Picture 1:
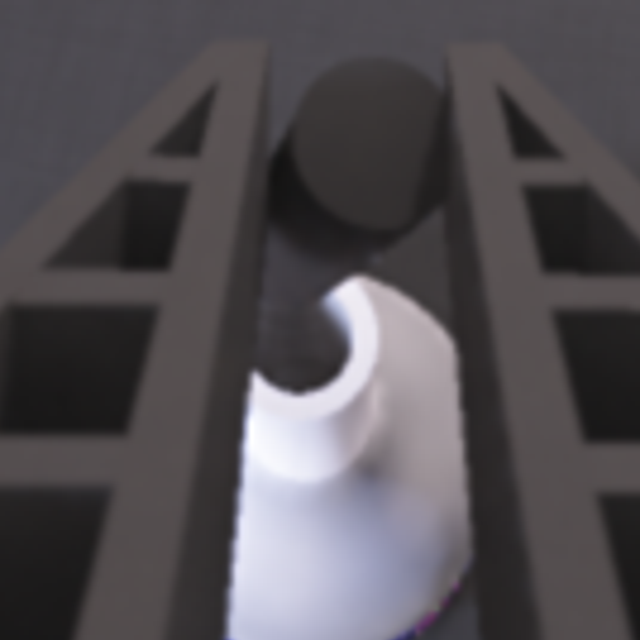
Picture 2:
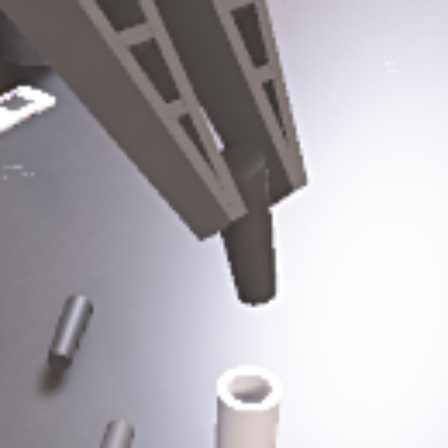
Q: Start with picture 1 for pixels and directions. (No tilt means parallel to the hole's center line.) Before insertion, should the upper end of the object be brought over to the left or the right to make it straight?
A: left
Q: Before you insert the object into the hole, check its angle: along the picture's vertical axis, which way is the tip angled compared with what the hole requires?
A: Up
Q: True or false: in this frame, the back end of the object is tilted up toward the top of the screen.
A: False
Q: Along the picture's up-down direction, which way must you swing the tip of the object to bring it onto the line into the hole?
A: Downward
